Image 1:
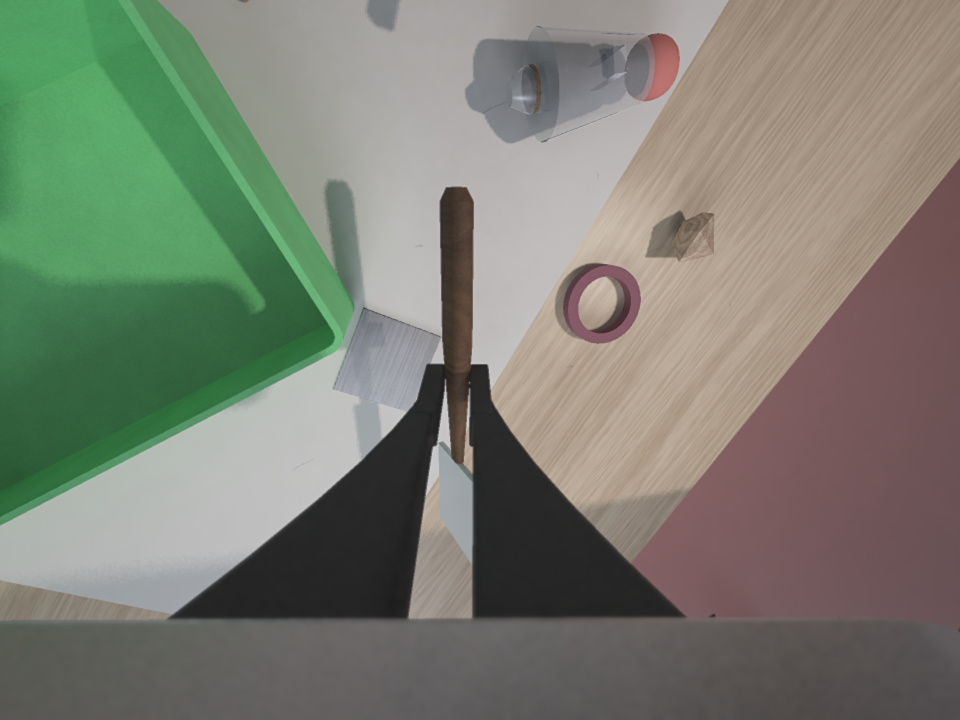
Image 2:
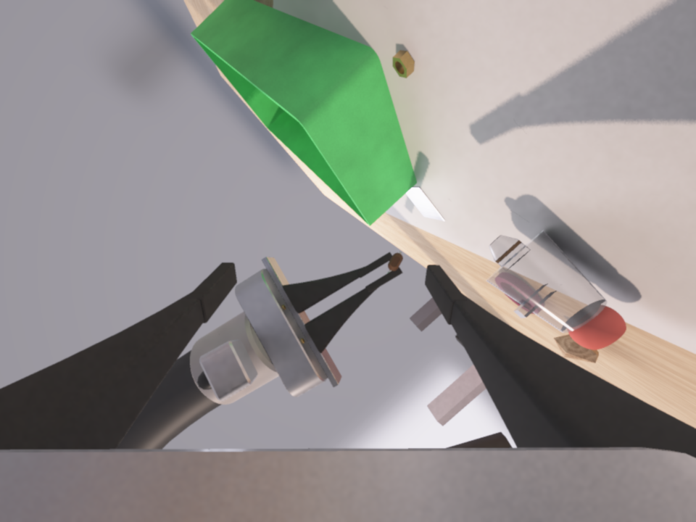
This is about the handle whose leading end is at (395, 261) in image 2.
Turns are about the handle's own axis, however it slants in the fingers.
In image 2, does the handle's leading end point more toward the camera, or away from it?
Toward
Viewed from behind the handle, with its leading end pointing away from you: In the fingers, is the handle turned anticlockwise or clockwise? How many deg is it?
Clockwise, 29°
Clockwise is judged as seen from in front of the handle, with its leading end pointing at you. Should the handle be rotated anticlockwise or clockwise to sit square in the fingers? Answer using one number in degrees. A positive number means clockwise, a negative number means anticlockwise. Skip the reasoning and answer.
29
